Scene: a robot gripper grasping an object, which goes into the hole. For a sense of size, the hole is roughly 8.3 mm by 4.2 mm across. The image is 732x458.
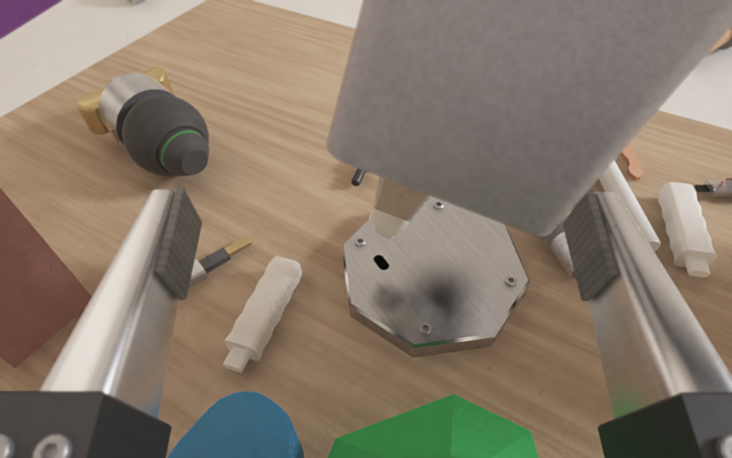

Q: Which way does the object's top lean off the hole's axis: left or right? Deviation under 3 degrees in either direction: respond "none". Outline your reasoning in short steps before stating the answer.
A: Bottom at (383, 233)
10 mm back along its center line: (390, 215)
If it were straight, that would be at (383, 215)
The difference has a component of 7.2 px right
At about 2.7 px/mm, that's 7.2 / 2.7 = 2.7 mm
Its top leans asin(2.7 / 10) = 16° that way, so its bottom points left
=> right
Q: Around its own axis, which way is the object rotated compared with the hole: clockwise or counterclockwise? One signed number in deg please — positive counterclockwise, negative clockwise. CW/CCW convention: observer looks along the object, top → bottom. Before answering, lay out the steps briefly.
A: Across its bottom, its midline runs from (375, 227) to (391, 238)
Matched to the hole, that would run from (378, 225) to (388, 240)
So it's rolled about 26° counterclockwise
=> 26
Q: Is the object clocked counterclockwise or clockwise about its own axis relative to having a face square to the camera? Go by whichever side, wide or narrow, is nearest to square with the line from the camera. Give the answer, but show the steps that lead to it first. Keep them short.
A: Across its bottom, its midline runs from (375, 227) to (391, 238)
Square to the camera, that would run from (374, 229) to (392, 236)
So it's rolled about 16° clockwise
=> clockwise
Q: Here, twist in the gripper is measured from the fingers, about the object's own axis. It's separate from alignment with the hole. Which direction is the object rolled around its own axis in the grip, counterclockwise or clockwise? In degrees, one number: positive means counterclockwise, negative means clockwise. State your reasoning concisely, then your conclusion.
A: Across its bottom, its midline runs from (375, 227) to (391, 238)
Square in the fingers, that would run from (374, 229) to (392, 236)
So it's rolled about 19° clockwise
=> -19
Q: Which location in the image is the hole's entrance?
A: (381, 262)
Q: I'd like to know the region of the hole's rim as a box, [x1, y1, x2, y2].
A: [373, 255, 388, 269]
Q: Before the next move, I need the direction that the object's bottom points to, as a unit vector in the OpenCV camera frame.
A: [-0.24, 0.64, 0.73]
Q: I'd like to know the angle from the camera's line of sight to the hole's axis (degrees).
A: 37
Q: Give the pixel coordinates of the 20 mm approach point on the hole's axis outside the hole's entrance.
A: (380, 231)
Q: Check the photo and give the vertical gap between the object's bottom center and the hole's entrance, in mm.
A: 19.9
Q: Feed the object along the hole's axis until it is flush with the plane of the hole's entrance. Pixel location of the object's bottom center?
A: (383, 263)
